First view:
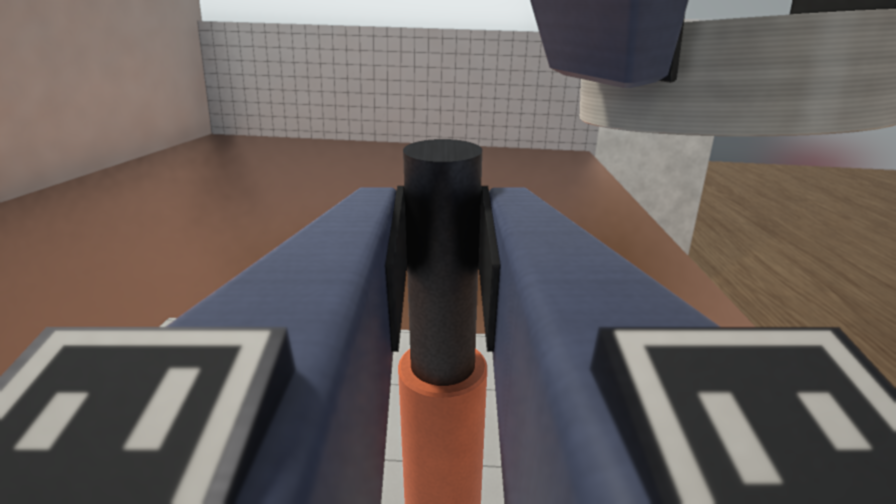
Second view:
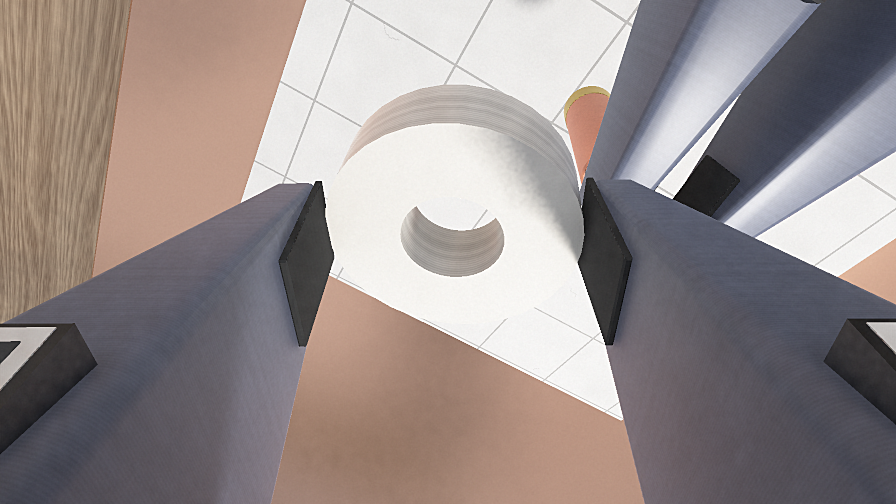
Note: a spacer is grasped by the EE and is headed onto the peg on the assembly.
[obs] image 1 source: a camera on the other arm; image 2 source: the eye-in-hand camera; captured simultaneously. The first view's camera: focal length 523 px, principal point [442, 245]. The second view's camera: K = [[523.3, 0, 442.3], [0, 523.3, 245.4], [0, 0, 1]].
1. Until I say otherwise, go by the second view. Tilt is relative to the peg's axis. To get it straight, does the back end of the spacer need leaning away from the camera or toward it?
Toward the camera

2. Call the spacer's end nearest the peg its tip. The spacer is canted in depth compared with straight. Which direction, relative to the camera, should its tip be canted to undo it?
Away from the camera

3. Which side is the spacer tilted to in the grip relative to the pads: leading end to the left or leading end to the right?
Right

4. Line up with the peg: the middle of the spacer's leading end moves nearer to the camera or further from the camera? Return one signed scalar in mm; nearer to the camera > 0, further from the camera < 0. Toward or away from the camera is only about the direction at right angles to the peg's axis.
-29.1

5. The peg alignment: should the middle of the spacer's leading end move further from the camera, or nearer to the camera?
Further
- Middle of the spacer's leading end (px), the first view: [723, 115]
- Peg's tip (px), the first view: [442, 149]
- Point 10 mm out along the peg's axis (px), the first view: [442, 88]
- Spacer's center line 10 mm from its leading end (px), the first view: [731, 51]
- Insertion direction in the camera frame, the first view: [0.00, 0.89, 0.45]
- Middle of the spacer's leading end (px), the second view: [458, 194]
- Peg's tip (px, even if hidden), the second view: [647, 269]
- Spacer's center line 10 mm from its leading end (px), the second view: [454, 225]
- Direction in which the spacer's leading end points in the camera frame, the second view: [0.11, -0.66, 0.75]
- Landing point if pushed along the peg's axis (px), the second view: [460, 181]
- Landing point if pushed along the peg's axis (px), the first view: [715, 148]
